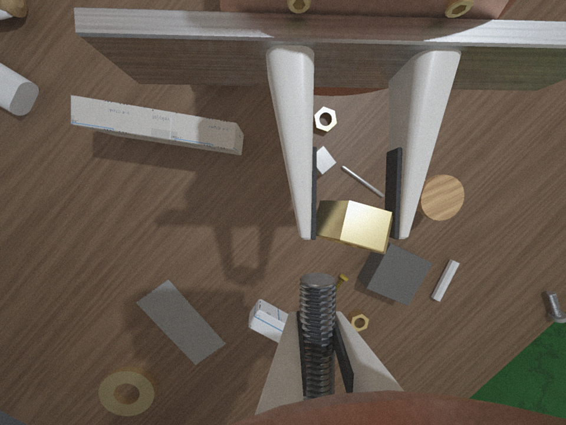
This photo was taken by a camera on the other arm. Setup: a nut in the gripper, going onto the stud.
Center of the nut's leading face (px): (348, 244)
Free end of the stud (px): (317, 278)
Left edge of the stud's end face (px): (300, 277)
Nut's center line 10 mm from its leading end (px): (356, 211)
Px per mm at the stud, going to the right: 3.1
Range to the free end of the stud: 7.7 cm
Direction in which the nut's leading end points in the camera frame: [-0.26, 0.96, -0.11]
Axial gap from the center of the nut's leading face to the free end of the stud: 12.5 mm
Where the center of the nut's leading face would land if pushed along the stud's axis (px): (347, 287)
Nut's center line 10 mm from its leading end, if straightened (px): (349, 209)
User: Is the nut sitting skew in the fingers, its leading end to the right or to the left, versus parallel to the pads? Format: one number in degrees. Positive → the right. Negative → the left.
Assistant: -15
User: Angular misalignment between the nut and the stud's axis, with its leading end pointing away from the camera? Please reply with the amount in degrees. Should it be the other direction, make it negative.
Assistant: -14
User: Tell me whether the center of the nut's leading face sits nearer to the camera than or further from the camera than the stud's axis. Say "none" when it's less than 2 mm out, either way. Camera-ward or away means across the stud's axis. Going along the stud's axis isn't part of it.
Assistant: Nearer
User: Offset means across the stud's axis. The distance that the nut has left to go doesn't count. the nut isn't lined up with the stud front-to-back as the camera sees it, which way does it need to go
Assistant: back, away from the camera
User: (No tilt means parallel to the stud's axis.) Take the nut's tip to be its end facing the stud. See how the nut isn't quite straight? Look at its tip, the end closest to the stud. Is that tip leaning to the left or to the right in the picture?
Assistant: Left
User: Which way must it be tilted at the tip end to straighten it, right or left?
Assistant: right
